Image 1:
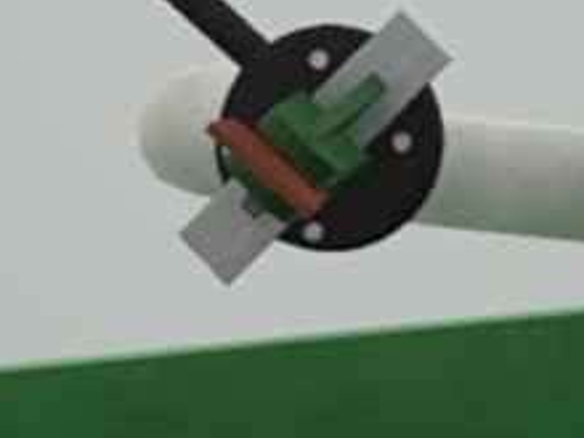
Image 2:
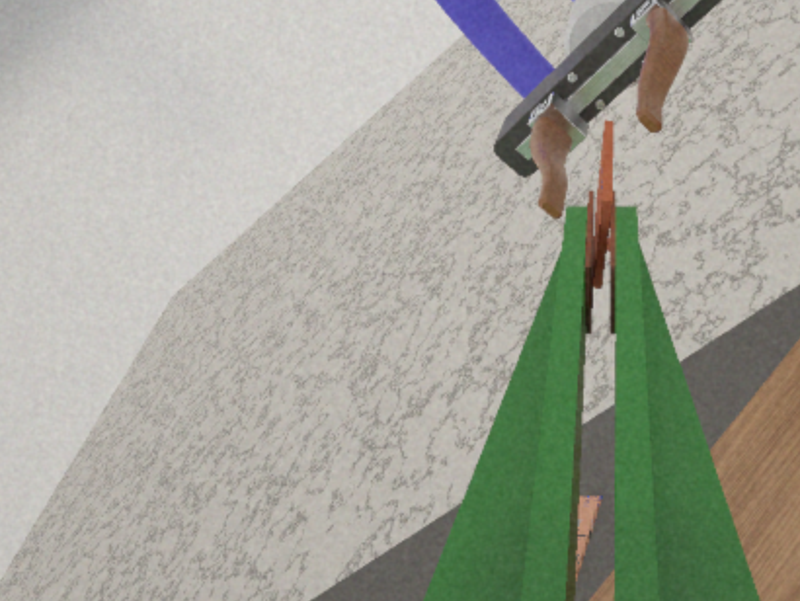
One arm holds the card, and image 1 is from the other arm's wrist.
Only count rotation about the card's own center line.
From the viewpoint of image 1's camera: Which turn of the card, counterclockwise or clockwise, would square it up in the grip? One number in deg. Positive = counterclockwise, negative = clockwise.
-5
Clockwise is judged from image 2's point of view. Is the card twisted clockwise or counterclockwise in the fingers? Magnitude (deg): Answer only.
5° clockwise
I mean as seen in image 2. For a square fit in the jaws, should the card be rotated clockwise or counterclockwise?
counterclockwise
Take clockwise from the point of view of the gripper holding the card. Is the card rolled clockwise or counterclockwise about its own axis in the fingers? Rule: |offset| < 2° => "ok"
clockwise
